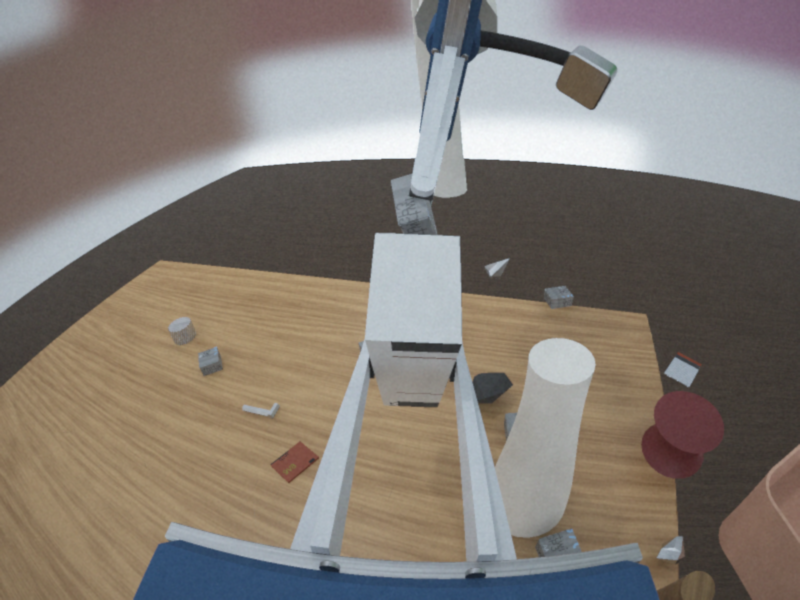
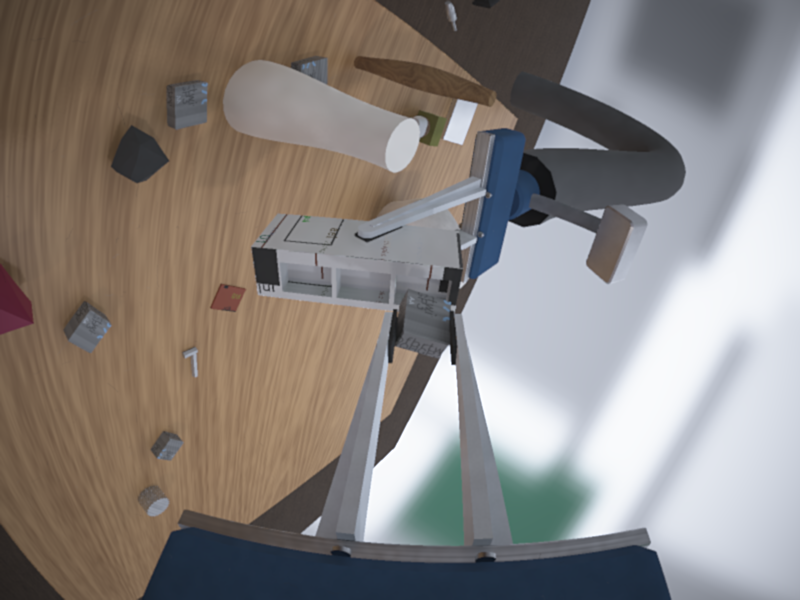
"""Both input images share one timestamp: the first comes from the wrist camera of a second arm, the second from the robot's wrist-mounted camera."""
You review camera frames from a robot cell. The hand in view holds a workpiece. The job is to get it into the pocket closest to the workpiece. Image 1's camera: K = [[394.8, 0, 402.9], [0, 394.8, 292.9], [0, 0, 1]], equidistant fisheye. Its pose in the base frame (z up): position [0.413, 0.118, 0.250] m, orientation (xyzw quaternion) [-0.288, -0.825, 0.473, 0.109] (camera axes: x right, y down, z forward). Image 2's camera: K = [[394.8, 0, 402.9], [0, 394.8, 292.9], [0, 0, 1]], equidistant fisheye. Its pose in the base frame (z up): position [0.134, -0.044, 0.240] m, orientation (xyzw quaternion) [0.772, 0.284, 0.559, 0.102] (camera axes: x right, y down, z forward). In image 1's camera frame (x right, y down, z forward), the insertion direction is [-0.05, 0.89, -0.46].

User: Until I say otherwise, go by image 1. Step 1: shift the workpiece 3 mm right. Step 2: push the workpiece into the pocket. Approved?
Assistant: No. That move goes the wrong way. Swing the workpiece's back end 11° right, pivoting on its leading end. Turn it 16° counterclockwise, as seen from its back end. Move the workpiece 3 mm left. Then guide it straight in.
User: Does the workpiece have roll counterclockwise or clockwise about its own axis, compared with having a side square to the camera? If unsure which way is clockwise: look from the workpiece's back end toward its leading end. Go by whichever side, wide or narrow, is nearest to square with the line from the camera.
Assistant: clockwise
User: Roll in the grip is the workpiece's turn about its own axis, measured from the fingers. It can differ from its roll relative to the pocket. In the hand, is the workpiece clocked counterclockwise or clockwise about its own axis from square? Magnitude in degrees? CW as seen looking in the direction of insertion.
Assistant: clockwise, 21°
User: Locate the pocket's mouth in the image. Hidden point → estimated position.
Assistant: x=413, y=260
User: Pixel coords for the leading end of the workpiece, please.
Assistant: x=420, y=236
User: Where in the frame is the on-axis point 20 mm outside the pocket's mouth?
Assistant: x=414, y=222
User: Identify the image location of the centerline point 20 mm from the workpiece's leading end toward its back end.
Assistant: x=413, y=201
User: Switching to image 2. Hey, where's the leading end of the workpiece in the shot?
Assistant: x=424, y=302
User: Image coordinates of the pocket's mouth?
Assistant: x=421, y=292
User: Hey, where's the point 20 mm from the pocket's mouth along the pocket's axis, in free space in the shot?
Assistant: x=420, y=316
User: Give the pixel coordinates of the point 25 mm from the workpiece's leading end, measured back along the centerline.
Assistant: x=421, y=342
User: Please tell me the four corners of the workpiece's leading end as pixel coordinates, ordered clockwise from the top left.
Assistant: x=409, y=288, x=449, y=301, x=439, y=315, x=401, y=303
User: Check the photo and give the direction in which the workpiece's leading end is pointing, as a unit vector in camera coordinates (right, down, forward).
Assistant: [0.09, -0.72, 0.69]
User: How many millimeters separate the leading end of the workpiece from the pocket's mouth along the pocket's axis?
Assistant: 12 mm
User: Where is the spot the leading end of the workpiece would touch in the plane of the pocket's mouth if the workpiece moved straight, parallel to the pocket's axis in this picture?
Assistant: x=425, y=289
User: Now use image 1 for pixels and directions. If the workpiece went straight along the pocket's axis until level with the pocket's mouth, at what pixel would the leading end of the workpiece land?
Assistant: x=419, y=258
